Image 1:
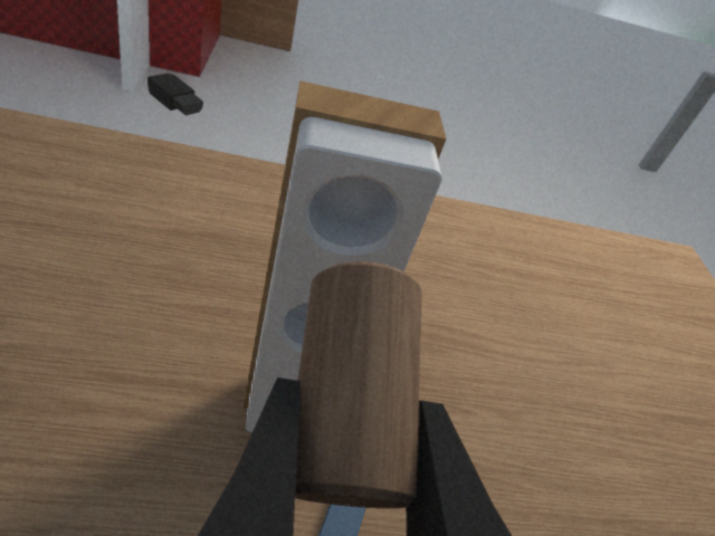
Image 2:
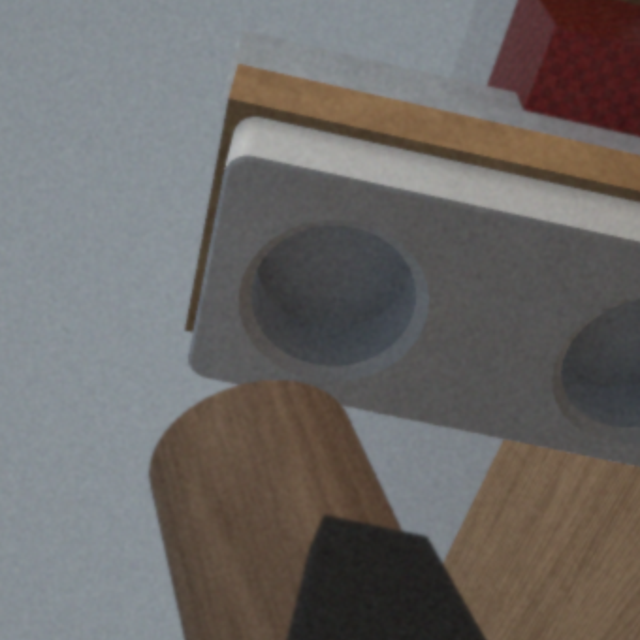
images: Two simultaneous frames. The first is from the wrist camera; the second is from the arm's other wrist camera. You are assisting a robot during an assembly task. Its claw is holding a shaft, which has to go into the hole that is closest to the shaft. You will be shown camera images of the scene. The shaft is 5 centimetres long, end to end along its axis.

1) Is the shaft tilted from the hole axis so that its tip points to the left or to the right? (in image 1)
Right

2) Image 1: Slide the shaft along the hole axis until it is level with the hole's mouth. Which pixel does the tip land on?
[362, 189]

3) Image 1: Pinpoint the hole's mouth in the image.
[353, 217]

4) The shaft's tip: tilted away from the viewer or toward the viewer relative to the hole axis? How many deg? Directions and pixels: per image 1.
18° toward

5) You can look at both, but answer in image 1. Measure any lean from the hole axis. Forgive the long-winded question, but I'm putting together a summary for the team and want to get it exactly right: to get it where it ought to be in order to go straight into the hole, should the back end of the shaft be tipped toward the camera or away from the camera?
Toward

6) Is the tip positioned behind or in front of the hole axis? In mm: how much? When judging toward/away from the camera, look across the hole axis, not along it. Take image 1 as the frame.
10.8 mm in front

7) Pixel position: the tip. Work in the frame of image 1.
[366, 285]

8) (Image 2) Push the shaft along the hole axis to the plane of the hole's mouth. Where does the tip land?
[268, 290]

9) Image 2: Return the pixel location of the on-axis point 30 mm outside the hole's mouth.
[331, 416]

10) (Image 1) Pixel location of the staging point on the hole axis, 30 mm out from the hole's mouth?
[354, 284]

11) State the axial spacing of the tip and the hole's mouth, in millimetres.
40.9

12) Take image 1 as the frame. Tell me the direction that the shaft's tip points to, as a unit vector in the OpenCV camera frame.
[0.08, -0.88, 0.47]

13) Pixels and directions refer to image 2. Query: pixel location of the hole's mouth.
[332, 305]

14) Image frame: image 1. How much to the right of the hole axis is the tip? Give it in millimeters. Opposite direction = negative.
+3.1

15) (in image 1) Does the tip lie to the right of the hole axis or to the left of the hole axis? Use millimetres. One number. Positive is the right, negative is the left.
+3.1

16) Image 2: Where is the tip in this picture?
[249, 450]

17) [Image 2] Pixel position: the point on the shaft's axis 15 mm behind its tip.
[279, 537]
